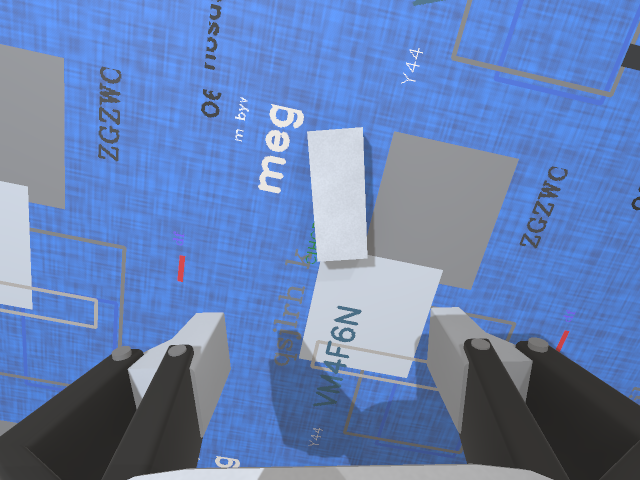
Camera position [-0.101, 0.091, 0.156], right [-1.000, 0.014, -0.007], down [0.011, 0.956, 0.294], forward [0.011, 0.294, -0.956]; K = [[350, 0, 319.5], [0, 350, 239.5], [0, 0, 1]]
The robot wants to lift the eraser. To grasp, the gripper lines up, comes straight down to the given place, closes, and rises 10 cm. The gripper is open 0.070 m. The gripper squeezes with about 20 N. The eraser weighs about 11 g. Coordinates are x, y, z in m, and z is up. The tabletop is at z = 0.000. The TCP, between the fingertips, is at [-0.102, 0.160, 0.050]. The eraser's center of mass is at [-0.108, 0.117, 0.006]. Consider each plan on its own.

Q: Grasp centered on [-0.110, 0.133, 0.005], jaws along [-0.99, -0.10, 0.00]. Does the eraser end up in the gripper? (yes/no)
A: yes

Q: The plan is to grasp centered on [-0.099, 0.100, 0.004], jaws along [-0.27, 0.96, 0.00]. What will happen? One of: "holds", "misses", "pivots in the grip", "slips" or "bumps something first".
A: bumps something first

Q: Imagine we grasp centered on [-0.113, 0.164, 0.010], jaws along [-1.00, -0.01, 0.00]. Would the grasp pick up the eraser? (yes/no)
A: no

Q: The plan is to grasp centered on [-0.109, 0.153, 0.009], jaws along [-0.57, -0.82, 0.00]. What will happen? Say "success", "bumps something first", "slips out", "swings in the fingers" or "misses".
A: slips out

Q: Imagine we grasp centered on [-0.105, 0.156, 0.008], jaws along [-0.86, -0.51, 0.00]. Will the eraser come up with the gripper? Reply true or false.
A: false

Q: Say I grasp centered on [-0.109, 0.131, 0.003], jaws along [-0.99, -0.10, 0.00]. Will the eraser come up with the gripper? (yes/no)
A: yes

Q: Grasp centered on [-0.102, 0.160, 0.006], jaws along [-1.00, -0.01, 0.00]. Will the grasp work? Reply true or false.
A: false

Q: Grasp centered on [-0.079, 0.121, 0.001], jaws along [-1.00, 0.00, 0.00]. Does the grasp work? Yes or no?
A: No
